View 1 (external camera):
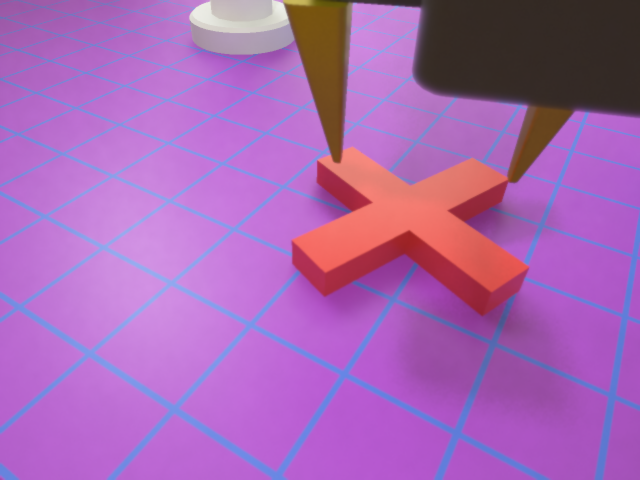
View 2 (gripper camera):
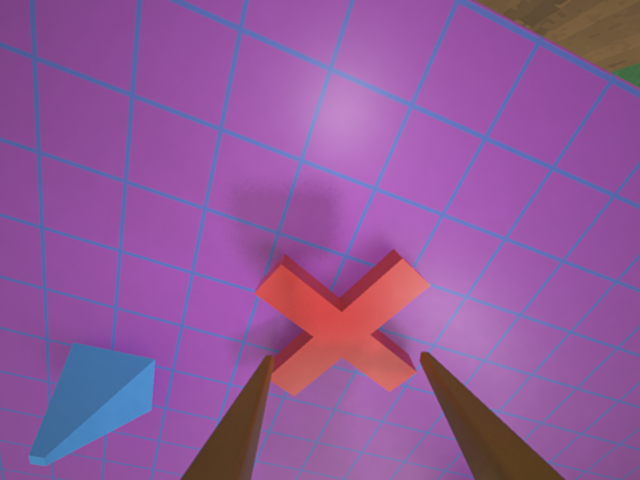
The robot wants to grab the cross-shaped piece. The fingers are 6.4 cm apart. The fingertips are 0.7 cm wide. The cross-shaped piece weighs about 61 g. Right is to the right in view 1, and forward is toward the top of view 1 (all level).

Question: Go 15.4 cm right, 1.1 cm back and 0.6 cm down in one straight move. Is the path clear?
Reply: Yes
